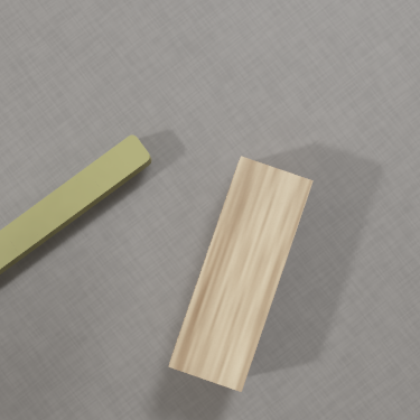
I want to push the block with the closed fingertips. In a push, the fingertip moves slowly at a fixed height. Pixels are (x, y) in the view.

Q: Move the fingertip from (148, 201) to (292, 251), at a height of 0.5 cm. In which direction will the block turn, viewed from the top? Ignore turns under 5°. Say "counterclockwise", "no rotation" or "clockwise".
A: clockwise
